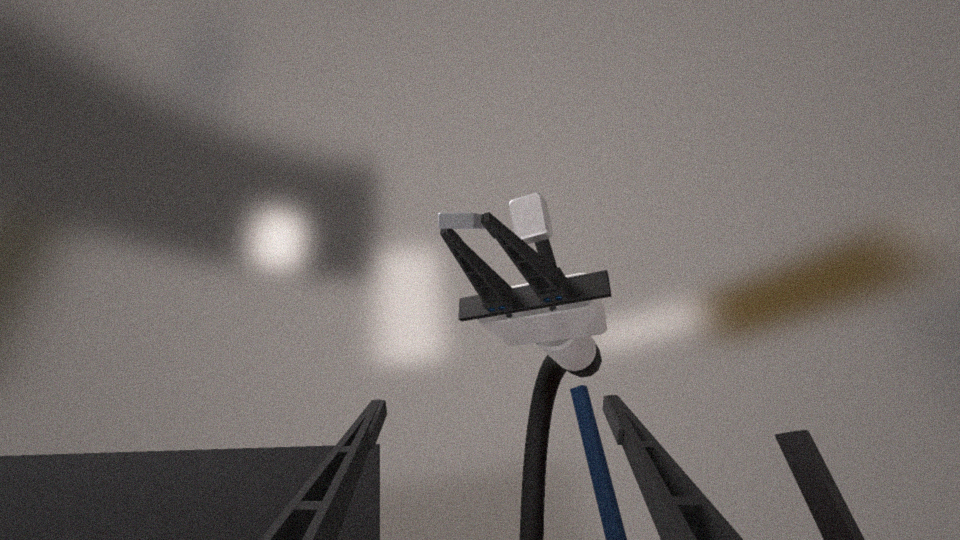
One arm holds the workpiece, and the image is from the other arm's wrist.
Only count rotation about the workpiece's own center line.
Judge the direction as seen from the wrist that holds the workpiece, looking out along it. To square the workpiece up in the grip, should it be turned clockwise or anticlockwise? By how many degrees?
15 degrees clockwise
